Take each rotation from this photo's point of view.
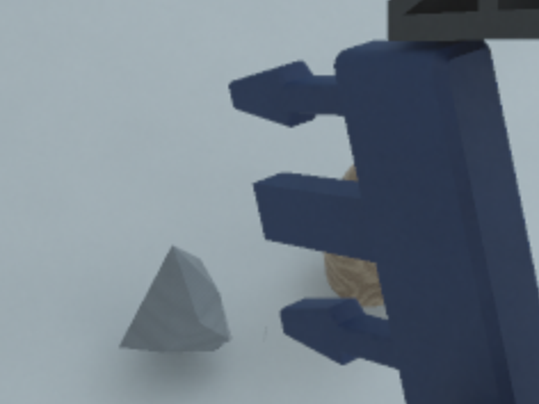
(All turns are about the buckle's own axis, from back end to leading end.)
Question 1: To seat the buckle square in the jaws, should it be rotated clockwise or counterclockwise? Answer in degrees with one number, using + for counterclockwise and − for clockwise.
-12
